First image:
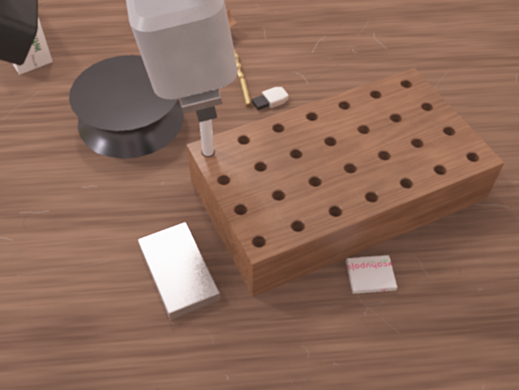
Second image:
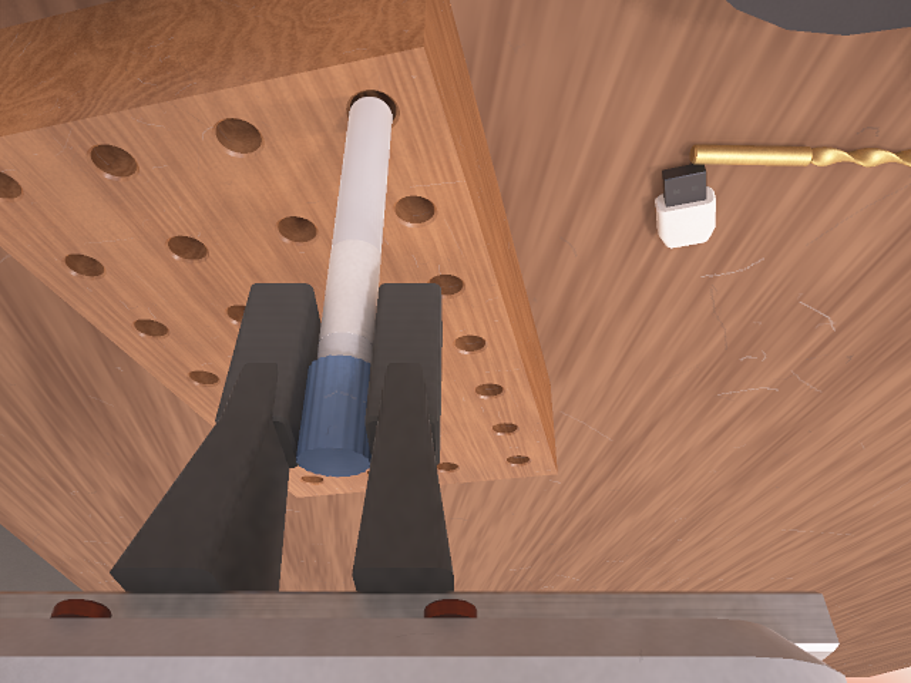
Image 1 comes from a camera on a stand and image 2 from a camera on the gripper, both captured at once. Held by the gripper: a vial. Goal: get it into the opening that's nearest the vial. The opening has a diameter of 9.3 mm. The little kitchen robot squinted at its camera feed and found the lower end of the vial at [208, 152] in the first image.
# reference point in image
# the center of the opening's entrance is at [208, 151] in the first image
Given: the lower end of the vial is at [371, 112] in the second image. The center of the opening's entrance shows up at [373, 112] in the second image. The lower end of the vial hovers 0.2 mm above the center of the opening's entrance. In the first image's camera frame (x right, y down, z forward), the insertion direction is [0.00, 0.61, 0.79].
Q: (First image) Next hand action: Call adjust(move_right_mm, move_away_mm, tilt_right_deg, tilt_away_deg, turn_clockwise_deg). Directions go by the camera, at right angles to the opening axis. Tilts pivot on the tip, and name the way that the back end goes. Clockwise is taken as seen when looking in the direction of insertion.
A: adjust(0.0, 0.3, 0, 0, 0)
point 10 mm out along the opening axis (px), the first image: [207, 142]
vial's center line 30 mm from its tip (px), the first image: [205, 123]
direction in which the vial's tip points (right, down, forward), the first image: [0.00, 0.61, 0.79]
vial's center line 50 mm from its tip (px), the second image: [349, 319]
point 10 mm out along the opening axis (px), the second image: [369, 146]
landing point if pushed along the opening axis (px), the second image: [371, 111]
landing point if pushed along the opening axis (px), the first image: [208, 152]
